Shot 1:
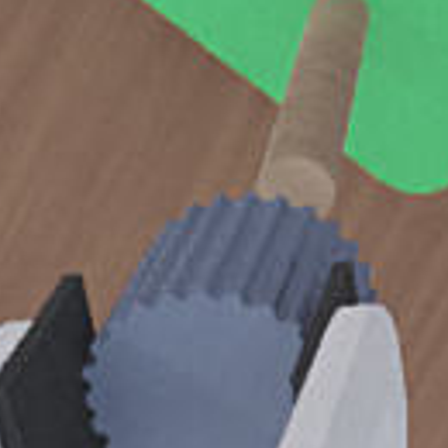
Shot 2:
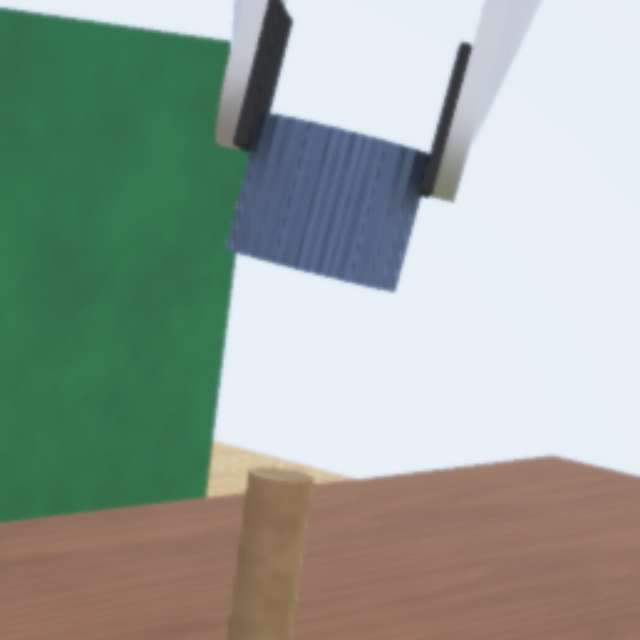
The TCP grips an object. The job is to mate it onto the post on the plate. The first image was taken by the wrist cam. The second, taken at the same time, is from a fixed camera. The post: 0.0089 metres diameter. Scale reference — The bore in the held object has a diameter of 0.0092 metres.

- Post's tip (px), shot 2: (281, 474)
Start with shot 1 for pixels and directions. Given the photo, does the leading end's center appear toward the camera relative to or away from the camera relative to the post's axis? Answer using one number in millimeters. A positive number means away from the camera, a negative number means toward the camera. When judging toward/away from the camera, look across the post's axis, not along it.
-1
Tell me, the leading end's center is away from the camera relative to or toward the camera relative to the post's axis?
Toward
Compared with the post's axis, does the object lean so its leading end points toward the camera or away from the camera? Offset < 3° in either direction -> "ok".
Toward
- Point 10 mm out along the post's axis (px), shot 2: (290, 401)
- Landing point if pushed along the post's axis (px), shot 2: (282, 477)
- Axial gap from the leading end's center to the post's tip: 28 mm
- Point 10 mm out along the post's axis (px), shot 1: (285, 230)
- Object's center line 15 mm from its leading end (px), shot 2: (339, 157)
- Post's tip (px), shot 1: (295, 192)
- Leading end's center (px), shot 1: (260, 292)
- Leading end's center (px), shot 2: (310, 271)
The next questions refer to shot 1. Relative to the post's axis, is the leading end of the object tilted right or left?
Right
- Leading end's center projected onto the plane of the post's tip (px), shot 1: (290, 181)
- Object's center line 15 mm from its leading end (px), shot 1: (222, 380)
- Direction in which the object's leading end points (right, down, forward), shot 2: [-0.24, 0.95, 0.19]
